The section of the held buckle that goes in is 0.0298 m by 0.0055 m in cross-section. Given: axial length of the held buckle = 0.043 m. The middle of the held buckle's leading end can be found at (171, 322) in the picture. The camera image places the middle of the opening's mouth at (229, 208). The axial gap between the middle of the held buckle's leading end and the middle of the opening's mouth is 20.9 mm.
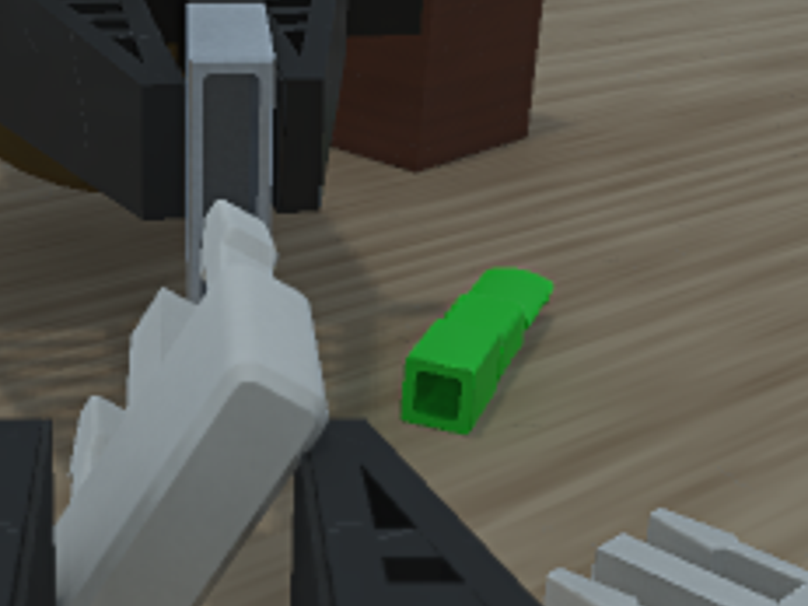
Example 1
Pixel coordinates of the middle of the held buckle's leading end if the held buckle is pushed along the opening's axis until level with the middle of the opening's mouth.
(172, 242)
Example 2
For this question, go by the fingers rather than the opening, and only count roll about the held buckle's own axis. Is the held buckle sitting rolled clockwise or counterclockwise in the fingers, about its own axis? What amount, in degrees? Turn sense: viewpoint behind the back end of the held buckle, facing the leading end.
30 degrees clockwise
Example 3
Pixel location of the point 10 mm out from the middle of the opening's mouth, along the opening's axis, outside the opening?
(232, 243)
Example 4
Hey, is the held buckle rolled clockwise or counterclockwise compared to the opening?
Clockwise
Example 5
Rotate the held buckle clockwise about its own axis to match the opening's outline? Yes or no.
No
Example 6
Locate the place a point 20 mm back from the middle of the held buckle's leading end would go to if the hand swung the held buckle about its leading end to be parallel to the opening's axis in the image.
(170, 418)
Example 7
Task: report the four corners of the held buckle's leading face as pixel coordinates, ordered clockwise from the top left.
(218, 196), (268, 224), (126, 442), (78, 416)
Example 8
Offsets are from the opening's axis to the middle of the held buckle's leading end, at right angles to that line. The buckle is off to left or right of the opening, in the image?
Left
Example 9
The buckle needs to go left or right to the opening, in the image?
Right
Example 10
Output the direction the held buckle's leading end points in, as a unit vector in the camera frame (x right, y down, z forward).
[-0.01, -0.34, 0.94]
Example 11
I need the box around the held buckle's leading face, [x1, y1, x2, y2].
[78, 196, 268, 442]
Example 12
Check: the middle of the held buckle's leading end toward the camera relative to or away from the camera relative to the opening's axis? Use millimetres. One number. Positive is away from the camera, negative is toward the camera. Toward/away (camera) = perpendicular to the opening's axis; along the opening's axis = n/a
3.6
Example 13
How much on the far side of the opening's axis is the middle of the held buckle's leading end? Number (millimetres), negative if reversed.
3.6
